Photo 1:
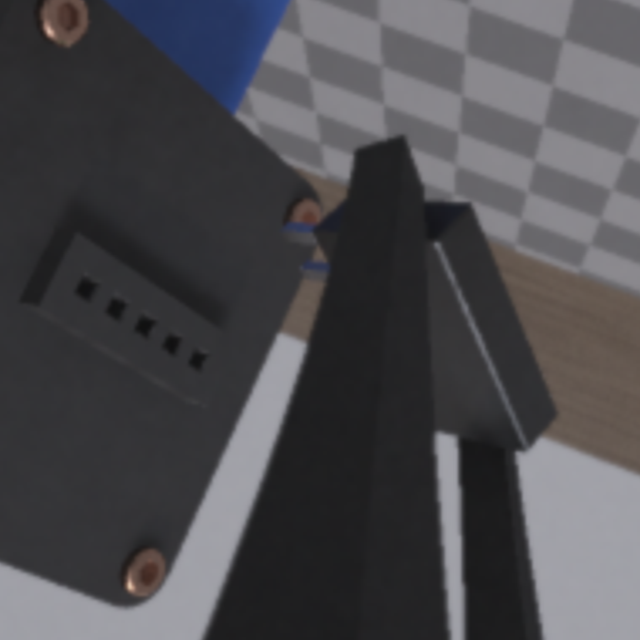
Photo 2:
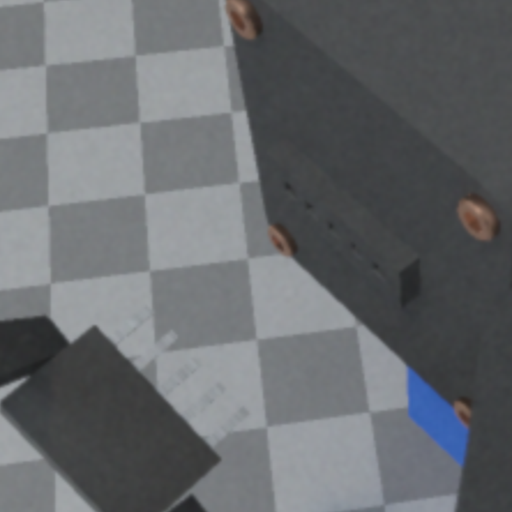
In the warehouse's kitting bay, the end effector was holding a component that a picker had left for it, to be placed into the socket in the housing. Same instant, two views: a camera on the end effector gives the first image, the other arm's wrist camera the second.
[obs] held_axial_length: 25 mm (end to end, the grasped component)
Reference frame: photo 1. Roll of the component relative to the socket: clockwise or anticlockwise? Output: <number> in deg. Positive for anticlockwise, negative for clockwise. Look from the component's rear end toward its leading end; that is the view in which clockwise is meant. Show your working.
Across its leading end, its midline runs from (284, 225) to (364, 381)
Matched to the socket, that would run from (260, 259) to (385, 349)
So it's rolled about 25° clockwise
=> -25
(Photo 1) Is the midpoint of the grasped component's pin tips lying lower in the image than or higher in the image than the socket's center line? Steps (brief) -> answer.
Leading end at (326, 306), socket at (146, 325)
Gap along the axis ≈ 27.3 mm
Pushed straight in, it lands at (166, 276)
Its miss has a component of 52.4 px toward the top of the picture
Scale that way ≈ 8.09 px/mm
Offset = 52.4 / 8.09 = 6.5 mm
=> higher
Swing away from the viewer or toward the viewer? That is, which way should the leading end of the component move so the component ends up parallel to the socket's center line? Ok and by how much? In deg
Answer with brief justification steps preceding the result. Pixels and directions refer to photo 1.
Leading end at (326, 306)
20 mm back along its center line: (461, 327)
If it were straight, that would be at (470, 334)
The difference has a component of 10.1 px toward the viewer
At about 5.88 px/mm, that's 10.1 / 5.88 = 1.7 mm
Its rear end leans asin(1.7 / 20) = 5° that way, so its leading end points away from the viewer
=> toward, 5°
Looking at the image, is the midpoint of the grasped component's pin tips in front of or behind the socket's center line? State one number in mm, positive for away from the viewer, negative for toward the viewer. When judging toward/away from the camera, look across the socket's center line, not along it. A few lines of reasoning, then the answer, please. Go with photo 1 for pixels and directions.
Photo 1: leading end at (326, 306), socket at (146, 325)
Photo 2: leading end at (198, 360), socket at (333, 230)
Let g be the gap along the axis, d the offset away from photo 1's camera, and s the offset downward in photo 1
s ≈ -6.5 mm
In photo 1 it looks 18.5 mm out along the axis: 0.64 g + 0.77 d + 0.02 s = 18.5
In photo 2 it looks 27.4 mm out along the axis: 0.94 g + 0.26 d - 0.23 s = 27.4
Solving: g = 27.1 mm, d = 1.7 mm
=> +1.7
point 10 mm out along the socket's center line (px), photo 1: (200, 338)
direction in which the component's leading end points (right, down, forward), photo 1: [-0.71, -0.12, 0.69]
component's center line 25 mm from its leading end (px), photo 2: (66, 473)
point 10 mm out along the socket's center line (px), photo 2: (281, 267)
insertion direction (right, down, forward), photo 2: [0.72, -0.59, 0.37]
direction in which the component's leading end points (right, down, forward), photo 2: [0.65, -0.64, 0.40]
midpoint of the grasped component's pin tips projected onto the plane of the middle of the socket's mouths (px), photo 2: (338, 257)
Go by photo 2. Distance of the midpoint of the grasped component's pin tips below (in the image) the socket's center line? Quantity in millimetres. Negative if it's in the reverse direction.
+3.8
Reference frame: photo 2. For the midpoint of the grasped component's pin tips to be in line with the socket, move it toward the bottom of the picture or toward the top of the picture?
up
